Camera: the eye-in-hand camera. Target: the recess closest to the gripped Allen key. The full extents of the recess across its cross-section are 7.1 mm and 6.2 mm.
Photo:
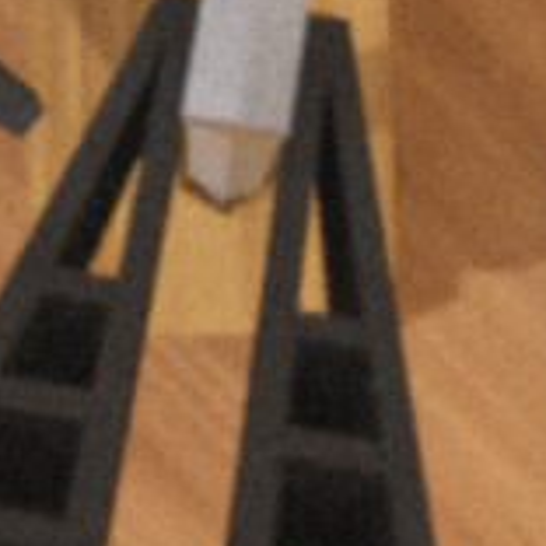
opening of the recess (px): (227, 160)
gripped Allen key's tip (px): (229, 161)
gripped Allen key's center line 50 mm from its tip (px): (240, 90)
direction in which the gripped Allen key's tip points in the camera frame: [0.00, 0.27, 0.96]
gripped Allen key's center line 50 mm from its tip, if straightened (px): (176, 132)
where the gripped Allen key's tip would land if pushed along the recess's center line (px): (229, 161)

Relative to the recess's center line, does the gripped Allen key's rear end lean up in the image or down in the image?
up

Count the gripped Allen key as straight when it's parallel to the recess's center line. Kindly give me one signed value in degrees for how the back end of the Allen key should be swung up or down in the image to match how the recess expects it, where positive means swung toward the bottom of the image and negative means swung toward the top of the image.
+3°

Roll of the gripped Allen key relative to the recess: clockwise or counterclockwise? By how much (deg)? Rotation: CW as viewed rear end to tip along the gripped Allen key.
clockwise, 10°

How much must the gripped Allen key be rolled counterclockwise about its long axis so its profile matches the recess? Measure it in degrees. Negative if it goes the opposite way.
10

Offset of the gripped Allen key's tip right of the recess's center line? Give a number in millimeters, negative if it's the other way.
0.1

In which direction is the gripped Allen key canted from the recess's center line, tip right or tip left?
left

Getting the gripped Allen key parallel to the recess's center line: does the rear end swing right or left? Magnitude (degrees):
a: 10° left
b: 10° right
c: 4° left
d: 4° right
c
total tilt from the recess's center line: 5°
